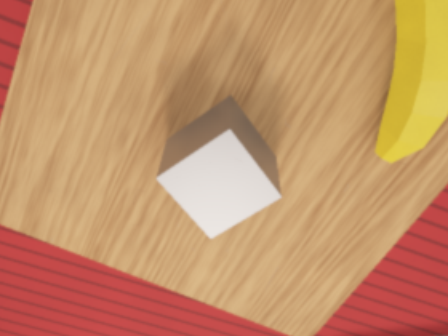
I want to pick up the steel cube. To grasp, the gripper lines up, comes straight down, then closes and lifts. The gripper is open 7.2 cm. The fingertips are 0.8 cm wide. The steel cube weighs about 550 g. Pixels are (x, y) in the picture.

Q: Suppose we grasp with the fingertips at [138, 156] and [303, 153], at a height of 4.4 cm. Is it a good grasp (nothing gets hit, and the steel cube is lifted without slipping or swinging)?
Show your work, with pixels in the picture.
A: Way in: clear.
Between the pads: nothing. They close 0.3 cm short of it.
Answer: No.
